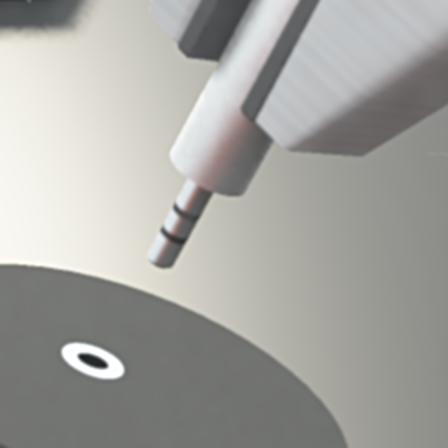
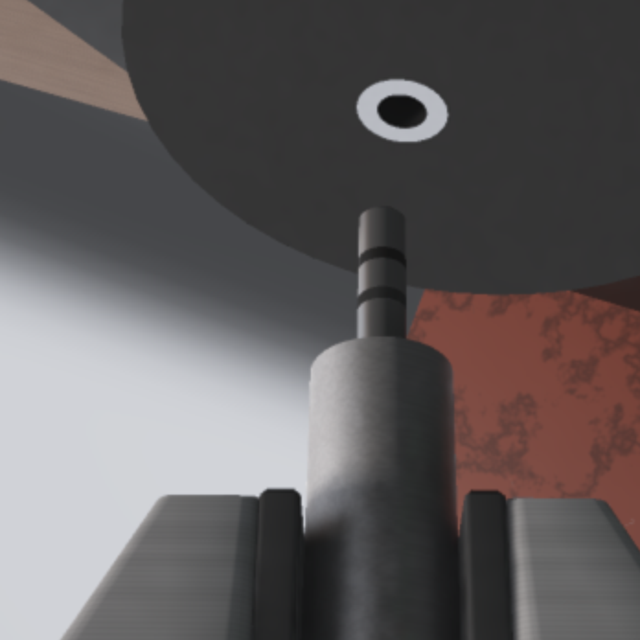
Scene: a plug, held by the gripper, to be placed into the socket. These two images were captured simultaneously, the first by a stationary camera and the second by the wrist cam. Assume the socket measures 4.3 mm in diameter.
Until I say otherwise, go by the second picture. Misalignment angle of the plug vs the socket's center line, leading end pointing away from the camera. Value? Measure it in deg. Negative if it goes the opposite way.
1
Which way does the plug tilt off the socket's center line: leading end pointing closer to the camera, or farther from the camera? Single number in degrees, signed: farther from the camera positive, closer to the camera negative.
1
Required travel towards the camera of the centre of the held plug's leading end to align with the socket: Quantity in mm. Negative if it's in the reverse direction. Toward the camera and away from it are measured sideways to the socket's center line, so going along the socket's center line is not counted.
-4.3
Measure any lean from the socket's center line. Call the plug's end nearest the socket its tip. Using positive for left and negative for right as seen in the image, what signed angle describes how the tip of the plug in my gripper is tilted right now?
7°
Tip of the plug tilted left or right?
Left
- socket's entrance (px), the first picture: (92, 361)
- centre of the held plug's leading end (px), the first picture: (158, 263)
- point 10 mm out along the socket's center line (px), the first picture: (120, 293)
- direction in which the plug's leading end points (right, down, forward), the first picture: [-0.53, 0.76, 0.38]
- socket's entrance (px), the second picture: (402, 111)
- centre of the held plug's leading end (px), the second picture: (382, 215)
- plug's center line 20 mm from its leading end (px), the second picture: (381, 450)
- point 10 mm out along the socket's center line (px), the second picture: (388, 205)
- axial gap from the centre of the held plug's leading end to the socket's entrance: 14.3 mm
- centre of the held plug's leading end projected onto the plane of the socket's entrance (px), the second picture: (403, 75)
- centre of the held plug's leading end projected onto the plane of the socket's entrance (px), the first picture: (118, 359)
